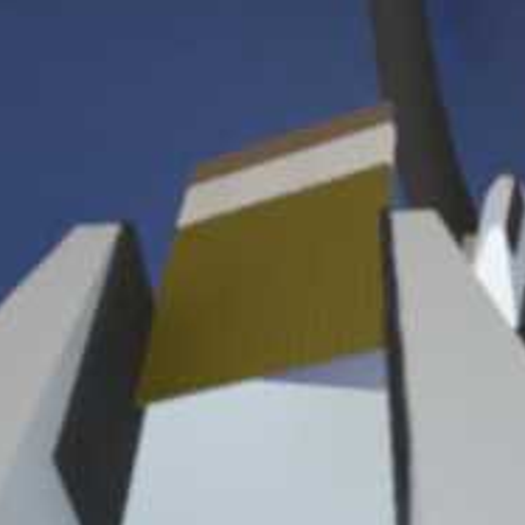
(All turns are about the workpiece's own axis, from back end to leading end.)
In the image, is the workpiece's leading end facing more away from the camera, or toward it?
away

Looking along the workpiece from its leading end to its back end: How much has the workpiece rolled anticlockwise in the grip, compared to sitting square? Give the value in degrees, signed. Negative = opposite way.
-24

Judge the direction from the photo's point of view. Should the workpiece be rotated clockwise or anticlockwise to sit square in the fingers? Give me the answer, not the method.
clockwise
